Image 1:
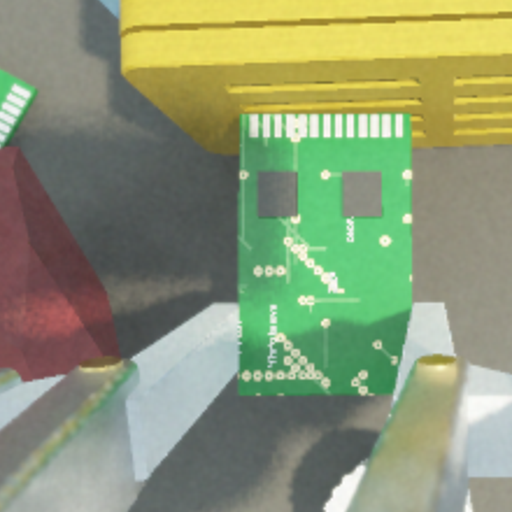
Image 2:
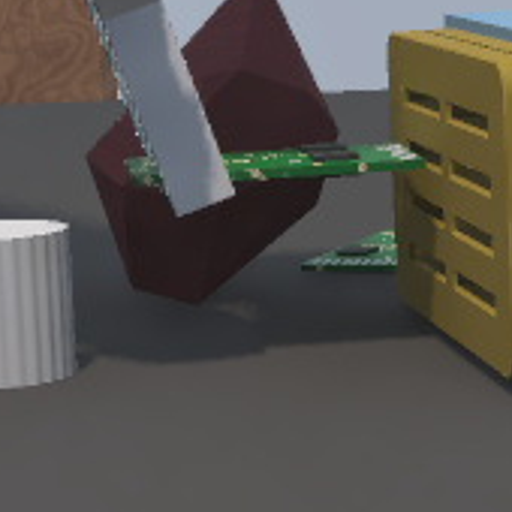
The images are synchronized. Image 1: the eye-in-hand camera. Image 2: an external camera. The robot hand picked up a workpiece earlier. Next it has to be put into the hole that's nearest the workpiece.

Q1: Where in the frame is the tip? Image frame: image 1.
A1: [326, 114]
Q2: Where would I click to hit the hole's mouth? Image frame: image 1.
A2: [331, 104]
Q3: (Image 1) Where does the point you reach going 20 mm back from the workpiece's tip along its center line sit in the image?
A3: [326, 233]
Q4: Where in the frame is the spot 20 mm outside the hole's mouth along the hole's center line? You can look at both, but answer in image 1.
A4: [336, 223]
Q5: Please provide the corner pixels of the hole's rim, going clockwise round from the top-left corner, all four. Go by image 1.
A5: [244, 105], [417, 99], [418, 103], [247, 109]
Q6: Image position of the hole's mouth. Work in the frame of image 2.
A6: [422, 155]
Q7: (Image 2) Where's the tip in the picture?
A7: [411, 155]
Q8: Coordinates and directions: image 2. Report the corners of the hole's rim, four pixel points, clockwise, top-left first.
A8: [405, 142], [440, 158], [440, 170], [406, 153]
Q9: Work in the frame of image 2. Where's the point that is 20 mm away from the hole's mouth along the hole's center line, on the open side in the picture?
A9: [303, 163]
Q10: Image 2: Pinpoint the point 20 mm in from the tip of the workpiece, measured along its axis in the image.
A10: [292, 162]
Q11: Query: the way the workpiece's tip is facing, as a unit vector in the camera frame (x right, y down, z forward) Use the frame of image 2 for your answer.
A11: [0.99, -0.06, 0.10]
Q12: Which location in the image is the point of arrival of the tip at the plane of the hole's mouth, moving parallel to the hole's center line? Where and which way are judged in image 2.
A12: [421, 154]
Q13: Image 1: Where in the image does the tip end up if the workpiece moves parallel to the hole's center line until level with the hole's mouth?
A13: [325, 104]
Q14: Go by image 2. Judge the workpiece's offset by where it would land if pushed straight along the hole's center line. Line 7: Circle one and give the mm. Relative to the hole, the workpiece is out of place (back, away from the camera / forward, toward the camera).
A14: Back, away from the camera, 1.0 mm
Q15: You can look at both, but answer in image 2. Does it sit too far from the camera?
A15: Yes.
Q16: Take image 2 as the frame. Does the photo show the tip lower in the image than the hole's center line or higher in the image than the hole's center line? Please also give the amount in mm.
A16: 0.2 mm higher
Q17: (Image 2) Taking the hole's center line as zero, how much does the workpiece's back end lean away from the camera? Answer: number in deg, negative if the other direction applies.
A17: 2
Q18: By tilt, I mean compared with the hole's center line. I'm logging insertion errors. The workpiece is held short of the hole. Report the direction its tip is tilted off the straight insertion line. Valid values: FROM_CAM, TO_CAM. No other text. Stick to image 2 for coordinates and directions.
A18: TO_CAM
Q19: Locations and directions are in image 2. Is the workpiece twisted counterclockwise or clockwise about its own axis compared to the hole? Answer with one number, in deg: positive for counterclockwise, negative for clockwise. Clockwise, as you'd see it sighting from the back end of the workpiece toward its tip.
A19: 0
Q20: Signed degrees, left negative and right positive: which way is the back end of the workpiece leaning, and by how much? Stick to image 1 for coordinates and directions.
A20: -2°
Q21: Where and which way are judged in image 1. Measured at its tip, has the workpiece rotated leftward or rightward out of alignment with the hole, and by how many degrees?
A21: Rightward, 2°
